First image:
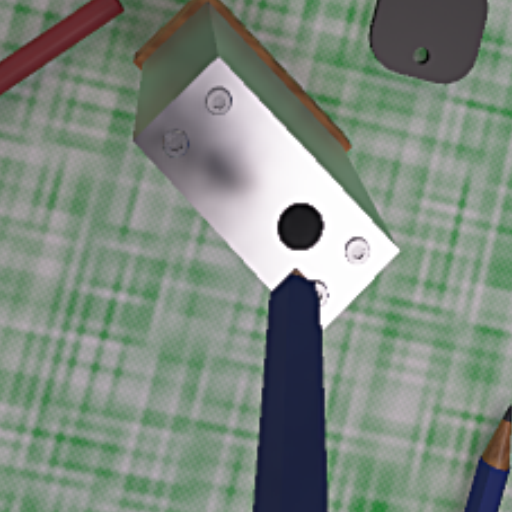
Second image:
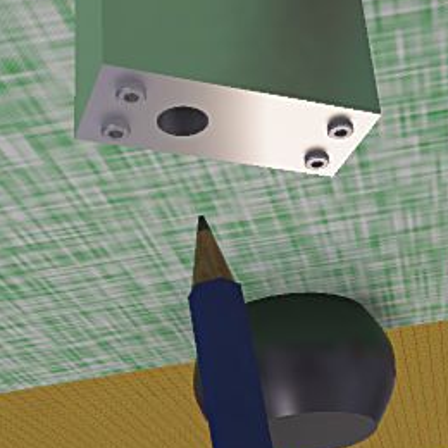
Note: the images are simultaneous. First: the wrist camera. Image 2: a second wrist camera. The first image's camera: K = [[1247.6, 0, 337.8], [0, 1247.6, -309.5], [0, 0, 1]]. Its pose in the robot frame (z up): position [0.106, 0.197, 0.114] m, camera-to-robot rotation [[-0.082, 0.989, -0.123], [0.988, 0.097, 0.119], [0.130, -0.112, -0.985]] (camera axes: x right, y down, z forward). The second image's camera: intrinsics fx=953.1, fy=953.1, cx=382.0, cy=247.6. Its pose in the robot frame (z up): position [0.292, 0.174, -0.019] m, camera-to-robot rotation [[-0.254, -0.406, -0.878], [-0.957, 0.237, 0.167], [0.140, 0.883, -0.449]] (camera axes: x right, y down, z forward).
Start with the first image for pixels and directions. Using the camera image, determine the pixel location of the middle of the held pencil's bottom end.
[296, 270]
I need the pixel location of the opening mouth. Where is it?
[300, 226]
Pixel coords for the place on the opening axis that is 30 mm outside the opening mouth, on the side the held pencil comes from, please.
[320, 288]
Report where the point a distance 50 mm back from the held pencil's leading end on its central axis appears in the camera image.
[293, 413]
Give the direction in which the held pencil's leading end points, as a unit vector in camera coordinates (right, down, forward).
[-0.03, 0.12, 0.99]
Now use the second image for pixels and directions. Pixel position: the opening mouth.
[182, 121]
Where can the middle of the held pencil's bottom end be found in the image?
[201, 216]
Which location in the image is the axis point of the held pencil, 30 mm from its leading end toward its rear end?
[233, 397]
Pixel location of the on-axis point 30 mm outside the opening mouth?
[192, 286]
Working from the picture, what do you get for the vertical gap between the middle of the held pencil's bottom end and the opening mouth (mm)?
19.1 mm
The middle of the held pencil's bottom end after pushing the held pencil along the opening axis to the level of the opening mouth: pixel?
[194, 114]
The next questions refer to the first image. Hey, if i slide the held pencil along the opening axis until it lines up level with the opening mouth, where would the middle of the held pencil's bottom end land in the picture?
[285, 232]
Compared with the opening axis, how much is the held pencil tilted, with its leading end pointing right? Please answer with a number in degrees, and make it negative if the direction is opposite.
+6
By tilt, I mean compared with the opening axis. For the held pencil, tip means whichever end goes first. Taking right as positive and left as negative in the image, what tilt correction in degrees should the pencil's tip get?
-6°
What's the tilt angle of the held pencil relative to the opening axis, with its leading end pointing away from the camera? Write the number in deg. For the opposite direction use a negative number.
+2
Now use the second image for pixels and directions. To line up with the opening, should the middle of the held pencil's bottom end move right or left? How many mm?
left, 2.0 mm
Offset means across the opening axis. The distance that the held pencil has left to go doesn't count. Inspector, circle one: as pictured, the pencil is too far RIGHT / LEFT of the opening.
Right
